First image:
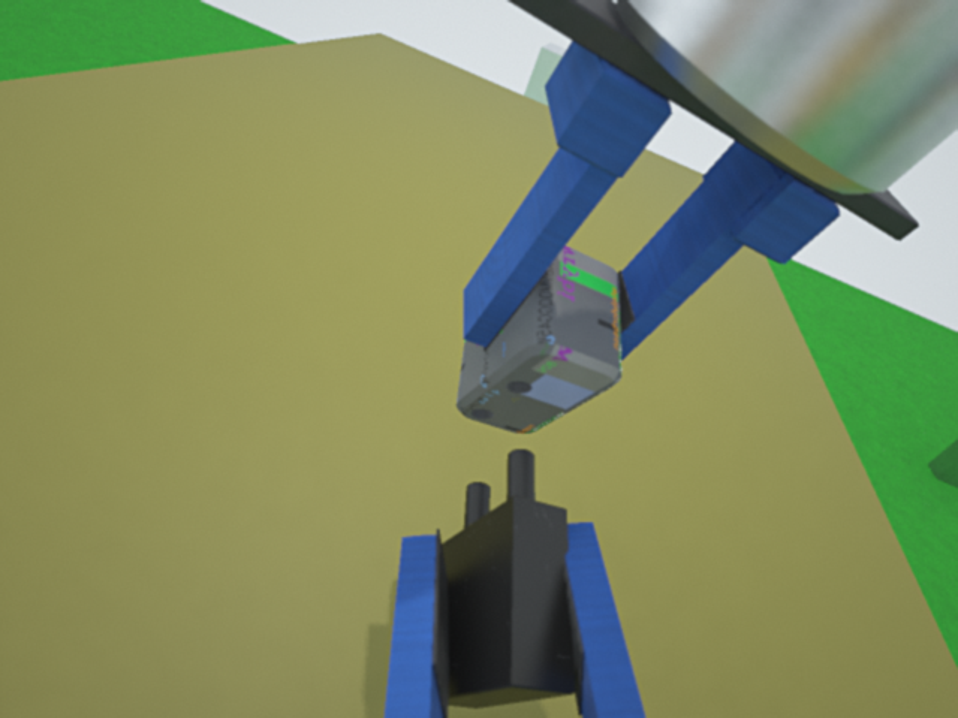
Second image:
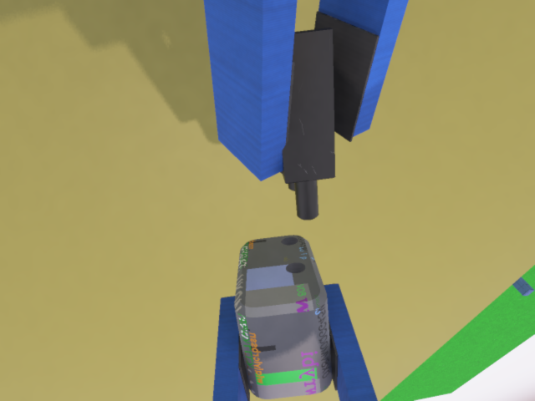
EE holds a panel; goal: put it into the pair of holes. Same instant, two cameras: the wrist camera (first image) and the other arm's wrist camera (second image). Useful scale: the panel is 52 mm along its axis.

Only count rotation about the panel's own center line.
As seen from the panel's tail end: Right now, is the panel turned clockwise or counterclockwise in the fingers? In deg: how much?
31° clockwise
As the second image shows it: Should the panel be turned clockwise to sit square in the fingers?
No
